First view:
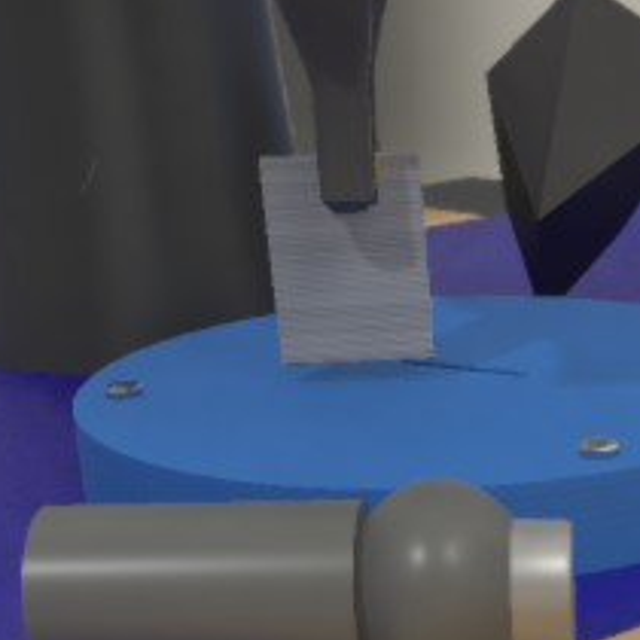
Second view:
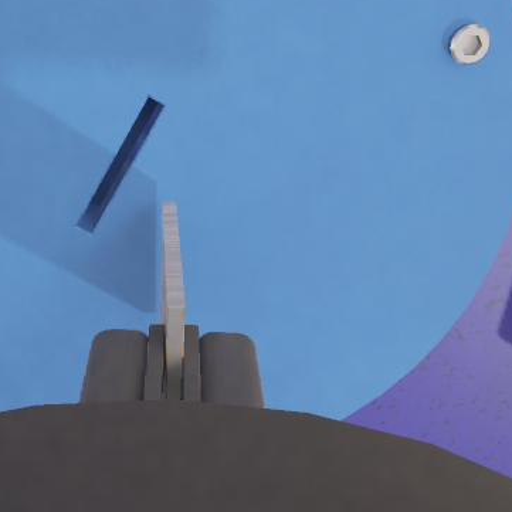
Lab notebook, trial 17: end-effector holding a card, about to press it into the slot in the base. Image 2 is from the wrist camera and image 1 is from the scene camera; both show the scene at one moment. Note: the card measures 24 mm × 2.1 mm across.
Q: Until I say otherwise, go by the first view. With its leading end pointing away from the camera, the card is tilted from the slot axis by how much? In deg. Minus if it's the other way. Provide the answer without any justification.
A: 3
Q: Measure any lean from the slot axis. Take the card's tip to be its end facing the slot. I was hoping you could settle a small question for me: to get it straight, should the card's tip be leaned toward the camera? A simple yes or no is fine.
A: Yes
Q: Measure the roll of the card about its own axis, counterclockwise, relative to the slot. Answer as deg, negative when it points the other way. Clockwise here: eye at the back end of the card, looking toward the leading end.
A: 28
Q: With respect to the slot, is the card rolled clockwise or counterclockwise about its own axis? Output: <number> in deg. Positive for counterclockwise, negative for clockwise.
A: 28
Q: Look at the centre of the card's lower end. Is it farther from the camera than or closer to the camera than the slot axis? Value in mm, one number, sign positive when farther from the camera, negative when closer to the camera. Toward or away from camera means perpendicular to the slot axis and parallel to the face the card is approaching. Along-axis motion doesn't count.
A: -7
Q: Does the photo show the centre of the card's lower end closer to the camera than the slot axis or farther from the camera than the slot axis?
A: closer
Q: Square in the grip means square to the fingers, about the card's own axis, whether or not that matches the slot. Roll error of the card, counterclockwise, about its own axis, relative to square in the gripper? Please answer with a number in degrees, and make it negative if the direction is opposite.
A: 0
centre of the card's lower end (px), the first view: [359, 359]
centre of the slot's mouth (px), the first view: [461, 367]
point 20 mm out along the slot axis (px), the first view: [454, 245]
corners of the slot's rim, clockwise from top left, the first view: [393, 362], [402, 358], [531, 372], [523, 376]
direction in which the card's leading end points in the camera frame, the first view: [0.02, 0.90, 0.44]
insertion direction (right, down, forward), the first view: [0.01, 0.92, 0.40]
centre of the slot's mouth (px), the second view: [118, 168]
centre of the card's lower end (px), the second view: [167, 270]
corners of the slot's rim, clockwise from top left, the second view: [148, 96], [164, 106], [91, 234], [76, 226]
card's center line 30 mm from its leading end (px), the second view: [173, 381]
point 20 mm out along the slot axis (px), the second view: [105, 217]
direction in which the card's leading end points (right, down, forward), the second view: [-0.03, -0.44, 0.90]
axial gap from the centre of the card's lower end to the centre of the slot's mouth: 4 mm
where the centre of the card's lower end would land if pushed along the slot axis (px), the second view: [168, 260]
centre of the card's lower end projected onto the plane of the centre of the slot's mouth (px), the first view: [361, 382]
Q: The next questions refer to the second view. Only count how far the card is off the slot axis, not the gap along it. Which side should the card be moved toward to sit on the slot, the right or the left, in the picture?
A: left
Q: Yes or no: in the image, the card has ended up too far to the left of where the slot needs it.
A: No
